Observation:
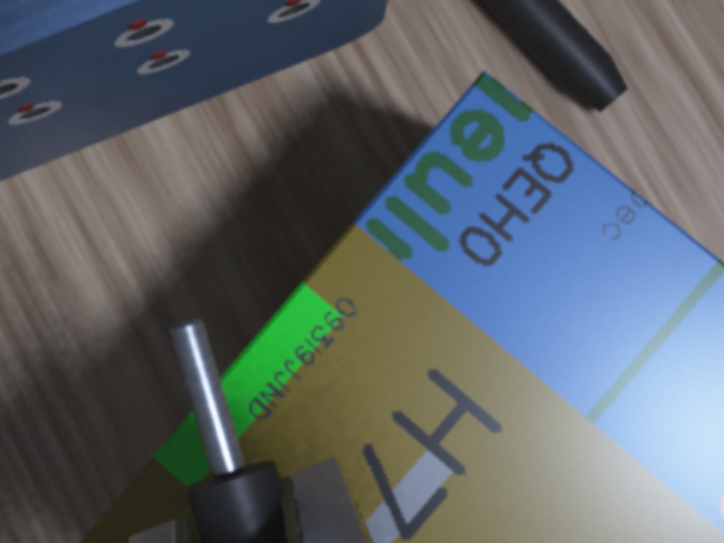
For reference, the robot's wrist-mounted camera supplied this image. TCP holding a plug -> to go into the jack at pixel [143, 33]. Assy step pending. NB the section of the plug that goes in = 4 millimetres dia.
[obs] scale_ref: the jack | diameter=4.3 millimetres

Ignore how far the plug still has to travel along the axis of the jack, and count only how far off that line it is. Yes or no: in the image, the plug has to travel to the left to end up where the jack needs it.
No
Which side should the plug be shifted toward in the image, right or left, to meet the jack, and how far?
Right, 7.2 mm
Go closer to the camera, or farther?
Closer.
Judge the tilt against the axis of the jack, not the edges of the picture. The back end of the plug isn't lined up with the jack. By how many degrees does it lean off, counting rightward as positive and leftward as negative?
-4°
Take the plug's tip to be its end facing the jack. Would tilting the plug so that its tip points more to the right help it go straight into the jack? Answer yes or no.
no
